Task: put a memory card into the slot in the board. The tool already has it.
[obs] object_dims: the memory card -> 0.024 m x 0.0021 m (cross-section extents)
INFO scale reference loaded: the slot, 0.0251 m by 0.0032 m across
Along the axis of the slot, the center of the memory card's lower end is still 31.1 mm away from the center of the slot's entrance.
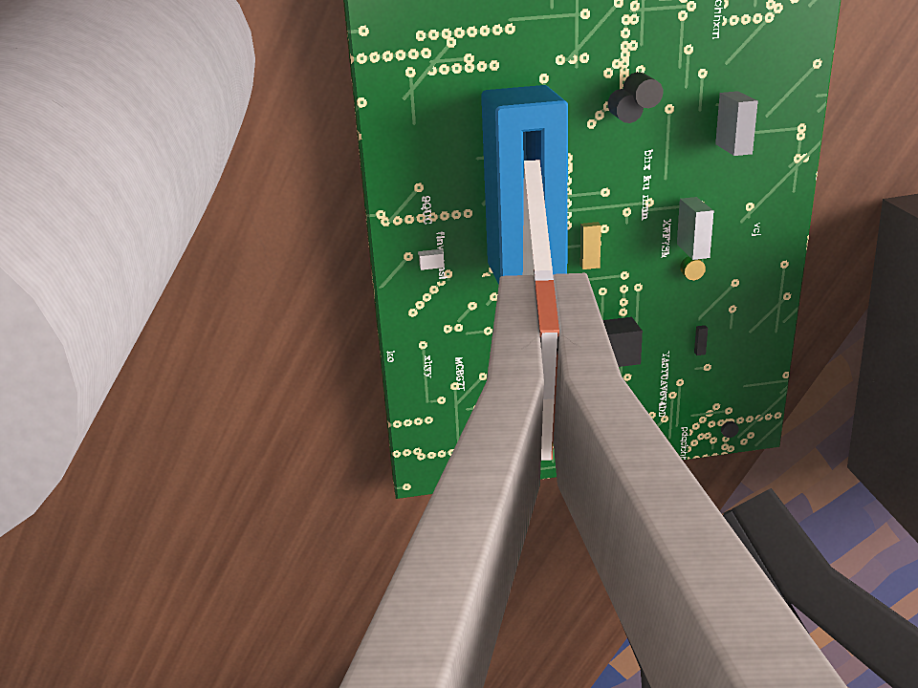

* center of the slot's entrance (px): (533, 201)

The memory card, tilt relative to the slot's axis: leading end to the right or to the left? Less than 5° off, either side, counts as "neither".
right

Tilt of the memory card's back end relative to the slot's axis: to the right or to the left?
left
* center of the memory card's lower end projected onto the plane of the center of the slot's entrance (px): (490, 168)

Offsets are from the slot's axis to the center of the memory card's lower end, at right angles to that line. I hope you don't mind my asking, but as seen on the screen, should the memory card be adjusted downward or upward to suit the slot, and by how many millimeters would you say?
Downward, 6.3 mm

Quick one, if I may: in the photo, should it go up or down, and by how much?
Down, 6.3 mm
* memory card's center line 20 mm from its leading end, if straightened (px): (566, 284)

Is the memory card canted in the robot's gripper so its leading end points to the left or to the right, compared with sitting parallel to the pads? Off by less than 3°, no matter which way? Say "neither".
neither
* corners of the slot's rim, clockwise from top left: (523, 132), (541, 130), (542, 266), (525, 267)
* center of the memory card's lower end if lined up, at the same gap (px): (581, 267)
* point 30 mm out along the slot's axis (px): (579, 264)
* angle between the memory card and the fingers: 0°
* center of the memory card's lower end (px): (530, 229)
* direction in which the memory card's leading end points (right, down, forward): [-0.01, -0.73, 0.69]

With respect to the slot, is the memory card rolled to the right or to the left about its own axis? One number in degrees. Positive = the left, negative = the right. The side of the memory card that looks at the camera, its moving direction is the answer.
1

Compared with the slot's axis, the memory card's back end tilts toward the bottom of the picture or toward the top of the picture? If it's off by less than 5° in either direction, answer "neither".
down
